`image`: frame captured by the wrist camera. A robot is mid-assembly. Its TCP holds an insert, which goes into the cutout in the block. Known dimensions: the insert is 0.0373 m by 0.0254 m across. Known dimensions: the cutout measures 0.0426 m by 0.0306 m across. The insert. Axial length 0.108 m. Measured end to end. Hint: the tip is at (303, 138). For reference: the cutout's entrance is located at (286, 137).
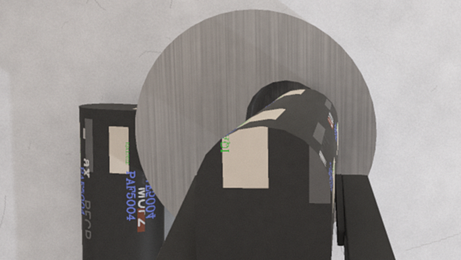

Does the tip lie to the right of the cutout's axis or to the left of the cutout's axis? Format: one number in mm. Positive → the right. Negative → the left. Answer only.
6.9

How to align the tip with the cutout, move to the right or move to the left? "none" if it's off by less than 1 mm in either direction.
Left

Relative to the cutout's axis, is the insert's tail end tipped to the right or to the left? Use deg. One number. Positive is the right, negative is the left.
0

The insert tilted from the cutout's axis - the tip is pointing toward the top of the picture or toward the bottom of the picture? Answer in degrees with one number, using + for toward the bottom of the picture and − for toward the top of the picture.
0

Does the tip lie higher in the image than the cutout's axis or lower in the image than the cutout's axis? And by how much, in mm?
0.0 mm

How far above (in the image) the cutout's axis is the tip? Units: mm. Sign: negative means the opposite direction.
0.0

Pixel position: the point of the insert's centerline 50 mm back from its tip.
(291, 165)

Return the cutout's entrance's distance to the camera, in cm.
21.9 cm

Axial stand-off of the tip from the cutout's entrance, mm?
Unclear when looking along the axis: probably 0 to 21 mm. A side view would help.

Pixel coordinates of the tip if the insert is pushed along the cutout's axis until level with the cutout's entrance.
(304, 137)
